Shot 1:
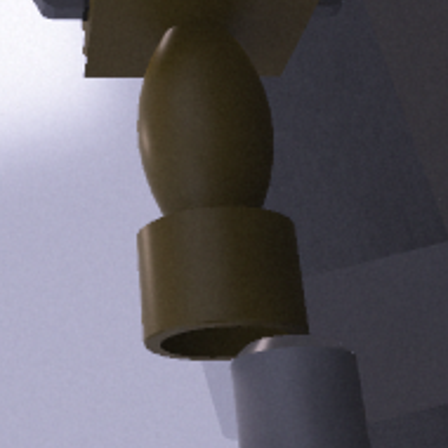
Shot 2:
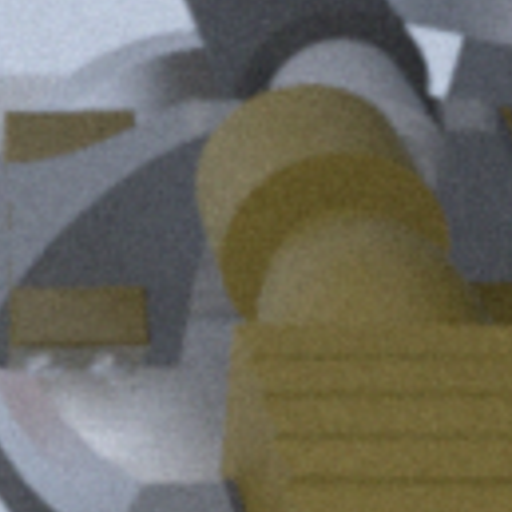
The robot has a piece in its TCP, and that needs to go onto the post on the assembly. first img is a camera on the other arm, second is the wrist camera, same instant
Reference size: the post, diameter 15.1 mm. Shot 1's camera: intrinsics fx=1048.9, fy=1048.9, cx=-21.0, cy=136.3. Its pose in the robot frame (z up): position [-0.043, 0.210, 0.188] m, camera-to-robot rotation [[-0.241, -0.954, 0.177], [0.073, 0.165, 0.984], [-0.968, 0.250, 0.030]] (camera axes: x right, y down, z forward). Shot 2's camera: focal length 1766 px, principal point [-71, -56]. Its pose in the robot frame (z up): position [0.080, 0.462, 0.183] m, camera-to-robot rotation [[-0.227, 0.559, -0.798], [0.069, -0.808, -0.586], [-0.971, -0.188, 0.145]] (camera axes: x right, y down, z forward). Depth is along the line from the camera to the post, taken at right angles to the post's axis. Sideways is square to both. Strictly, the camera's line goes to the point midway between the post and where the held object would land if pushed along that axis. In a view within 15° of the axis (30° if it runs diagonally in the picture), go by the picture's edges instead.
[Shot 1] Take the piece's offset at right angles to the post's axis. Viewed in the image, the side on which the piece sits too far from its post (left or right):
Left
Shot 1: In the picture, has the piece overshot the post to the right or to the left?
It has overshot to the left.
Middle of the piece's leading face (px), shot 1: [225, 342]
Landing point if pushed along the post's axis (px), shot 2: [299, 175]
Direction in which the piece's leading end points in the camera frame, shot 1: [0.00, 0.91, -0.42]
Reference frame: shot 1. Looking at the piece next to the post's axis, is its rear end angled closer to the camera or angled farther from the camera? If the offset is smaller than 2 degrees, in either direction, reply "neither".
neither
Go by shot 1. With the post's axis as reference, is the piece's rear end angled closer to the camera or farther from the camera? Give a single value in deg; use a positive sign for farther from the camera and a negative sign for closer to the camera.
-1
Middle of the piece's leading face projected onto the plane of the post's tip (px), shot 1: [226, 348]
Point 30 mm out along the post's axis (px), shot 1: [261, 130]
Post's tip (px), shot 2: [378, 182]
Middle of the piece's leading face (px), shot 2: [300, 178]
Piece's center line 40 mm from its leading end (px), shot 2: [412, 429]
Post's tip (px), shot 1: [290, 346]
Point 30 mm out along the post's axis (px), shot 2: [472, 352]
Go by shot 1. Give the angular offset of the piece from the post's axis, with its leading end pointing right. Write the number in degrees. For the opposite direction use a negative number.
0
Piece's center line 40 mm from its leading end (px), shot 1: [197, 64]
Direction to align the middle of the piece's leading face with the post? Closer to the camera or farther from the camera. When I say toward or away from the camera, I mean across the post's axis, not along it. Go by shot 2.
Farther
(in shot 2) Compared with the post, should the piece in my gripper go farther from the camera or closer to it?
It should go farther from the camera.
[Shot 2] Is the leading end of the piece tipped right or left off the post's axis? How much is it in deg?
0 degrees
